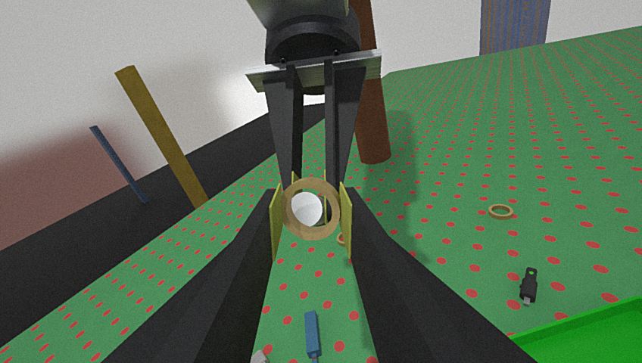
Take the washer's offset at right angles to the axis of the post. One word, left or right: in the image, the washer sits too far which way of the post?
right

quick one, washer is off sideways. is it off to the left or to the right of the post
to the right

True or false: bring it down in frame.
True

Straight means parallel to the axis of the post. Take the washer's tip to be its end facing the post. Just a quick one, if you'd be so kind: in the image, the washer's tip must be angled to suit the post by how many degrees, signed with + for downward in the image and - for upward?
+22°
